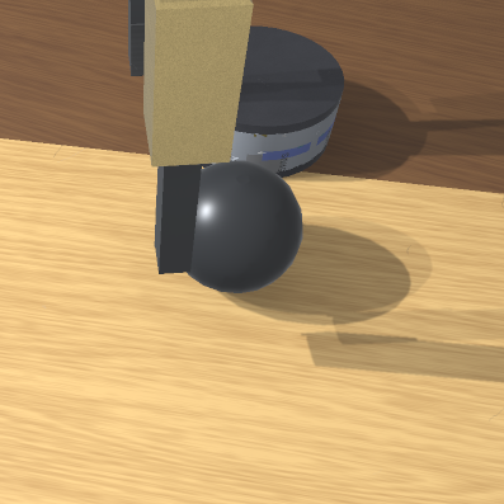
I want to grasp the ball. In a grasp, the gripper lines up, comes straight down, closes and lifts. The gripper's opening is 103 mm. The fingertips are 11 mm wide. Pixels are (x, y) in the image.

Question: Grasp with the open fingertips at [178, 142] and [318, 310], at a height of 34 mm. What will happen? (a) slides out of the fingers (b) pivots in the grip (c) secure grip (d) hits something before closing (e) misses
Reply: c
